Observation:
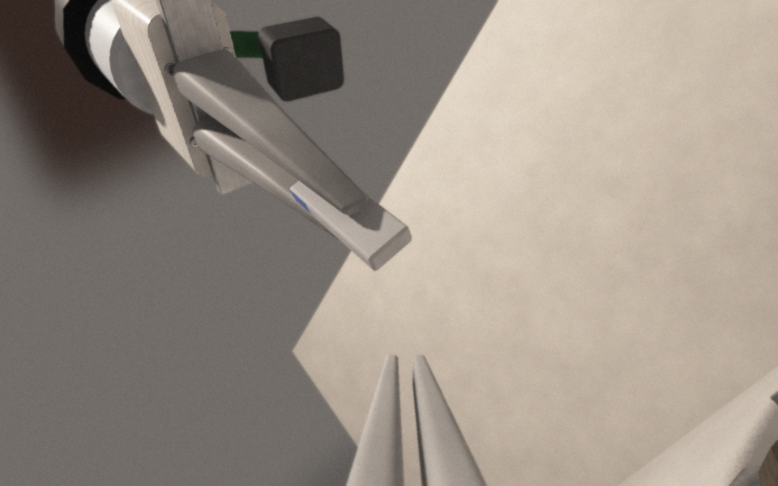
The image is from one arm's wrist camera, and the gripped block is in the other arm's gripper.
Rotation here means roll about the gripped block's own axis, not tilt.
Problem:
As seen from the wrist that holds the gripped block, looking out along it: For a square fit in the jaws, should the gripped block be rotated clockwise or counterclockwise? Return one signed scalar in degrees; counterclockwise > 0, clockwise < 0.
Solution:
+17
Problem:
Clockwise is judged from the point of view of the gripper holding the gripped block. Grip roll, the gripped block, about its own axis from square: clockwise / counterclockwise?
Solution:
Clockwise
